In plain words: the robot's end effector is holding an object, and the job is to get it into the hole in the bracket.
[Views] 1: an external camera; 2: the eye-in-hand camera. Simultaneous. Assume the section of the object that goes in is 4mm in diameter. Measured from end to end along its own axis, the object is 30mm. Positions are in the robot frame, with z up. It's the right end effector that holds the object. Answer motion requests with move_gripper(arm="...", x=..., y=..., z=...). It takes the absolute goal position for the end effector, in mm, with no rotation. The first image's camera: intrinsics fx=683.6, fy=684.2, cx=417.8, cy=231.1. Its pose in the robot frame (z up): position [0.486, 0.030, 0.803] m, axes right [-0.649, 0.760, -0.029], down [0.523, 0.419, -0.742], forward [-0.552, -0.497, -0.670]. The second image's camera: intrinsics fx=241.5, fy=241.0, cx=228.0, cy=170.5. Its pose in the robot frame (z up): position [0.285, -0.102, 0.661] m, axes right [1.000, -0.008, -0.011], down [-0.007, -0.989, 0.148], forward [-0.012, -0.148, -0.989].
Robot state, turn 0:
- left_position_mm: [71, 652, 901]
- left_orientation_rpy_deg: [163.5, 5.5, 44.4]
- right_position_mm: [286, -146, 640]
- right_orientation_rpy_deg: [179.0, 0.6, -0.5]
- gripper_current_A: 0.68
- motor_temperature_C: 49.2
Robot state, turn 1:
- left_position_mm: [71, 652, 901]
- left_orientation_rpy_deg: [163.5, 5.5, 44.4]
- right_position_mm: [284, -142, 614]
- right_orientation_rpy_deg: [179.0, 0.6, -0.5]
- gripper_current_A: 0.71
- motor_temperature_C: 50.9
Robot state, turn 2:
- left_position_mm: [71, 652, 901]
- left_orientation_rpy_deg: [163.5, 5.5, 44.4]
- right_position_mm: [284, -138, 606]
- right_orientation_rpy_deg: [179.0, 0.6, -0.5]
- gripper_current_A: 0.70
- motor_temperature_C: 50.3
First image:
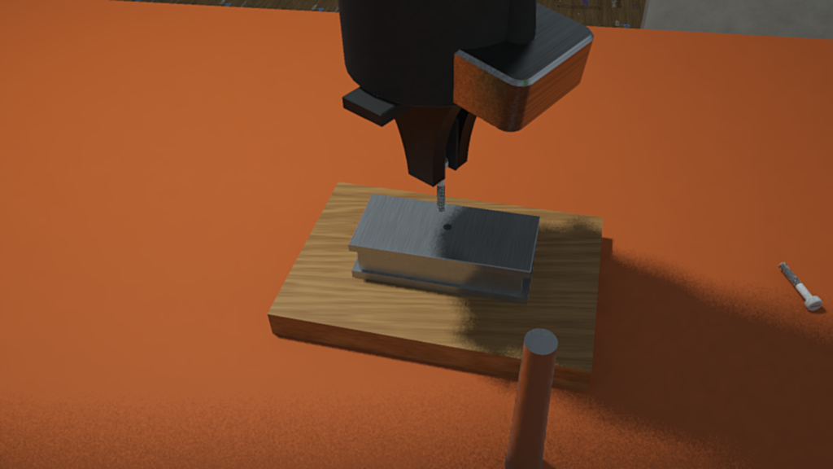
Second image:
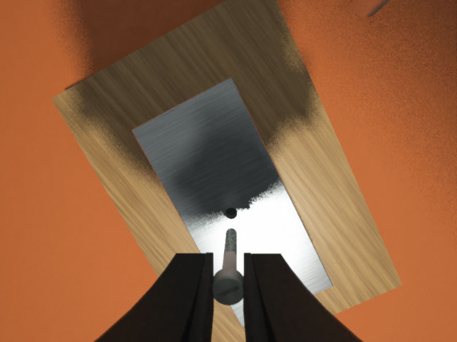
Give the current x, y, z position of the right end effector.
[284, -138, 606]

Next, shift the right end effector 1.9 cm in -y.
move_gripper(arm="right", x=284, y=-157, z=606)

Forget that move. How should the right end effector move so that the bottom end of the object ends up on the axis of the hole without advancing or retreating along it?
move_gripper(arm="right", x=284, y=-134, z=606)
